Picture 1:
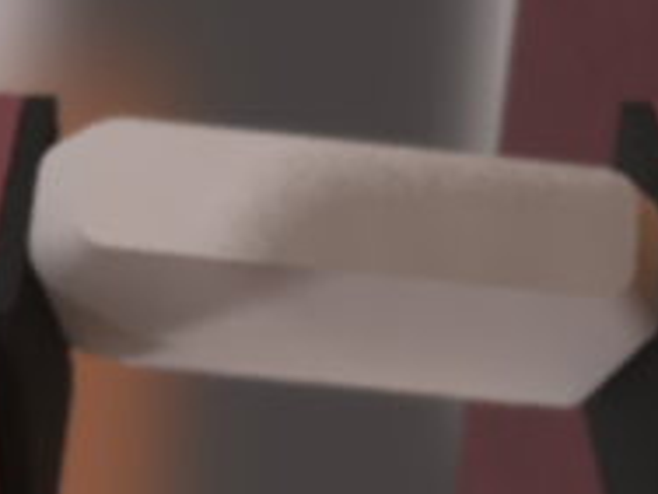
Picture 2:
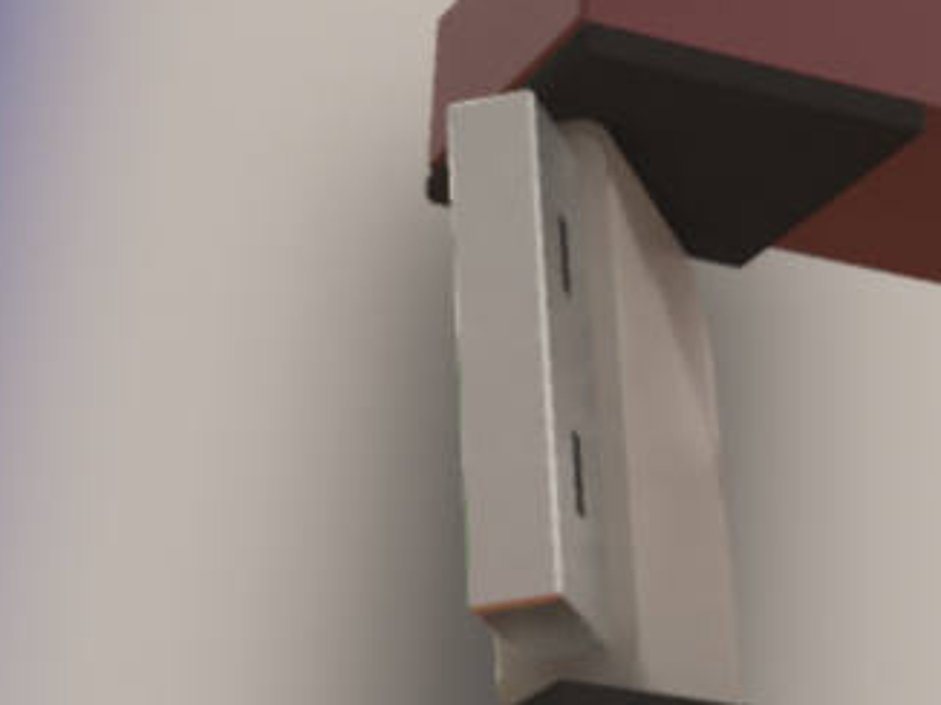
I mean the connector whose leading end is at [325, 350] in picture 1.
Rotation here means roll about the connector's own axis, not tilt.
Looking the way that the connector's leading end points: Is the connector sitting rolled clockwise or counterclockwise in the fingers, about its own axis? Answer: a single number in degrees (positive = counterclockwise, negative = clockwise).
-6
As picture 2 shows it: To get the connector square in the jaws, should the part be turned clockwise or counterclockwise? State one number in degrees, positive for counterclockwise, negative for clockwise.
-6
